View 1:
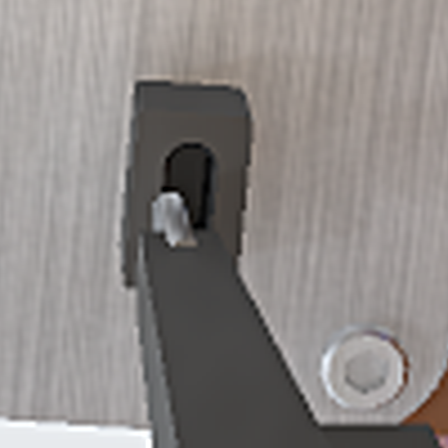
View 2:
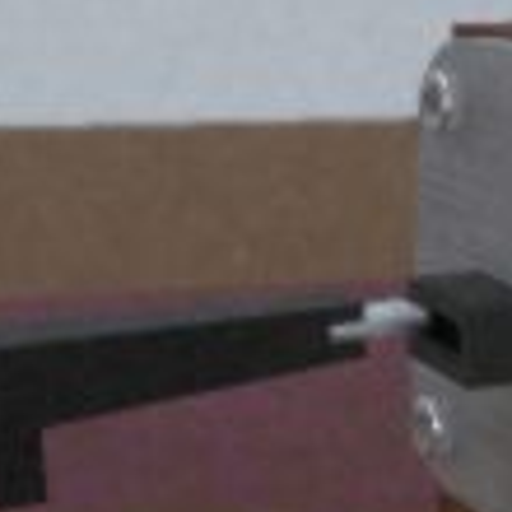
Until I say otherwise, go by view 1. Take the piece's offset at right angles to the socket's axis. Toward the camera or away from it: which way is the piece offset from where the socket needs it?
Away
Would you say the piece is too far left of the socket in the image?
Yes
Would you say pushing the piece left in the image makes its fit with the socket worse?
Yes
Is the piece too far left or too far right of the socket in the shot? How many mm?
Left, 1.5 mm
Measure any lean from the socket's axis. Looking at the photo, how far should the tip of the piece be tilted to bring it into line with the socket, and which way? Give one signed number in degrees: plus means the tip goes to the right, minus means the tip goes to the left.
2.7°
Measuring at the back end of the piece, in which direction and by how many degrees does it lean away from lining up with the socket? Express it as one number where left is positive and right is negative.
-2.7°
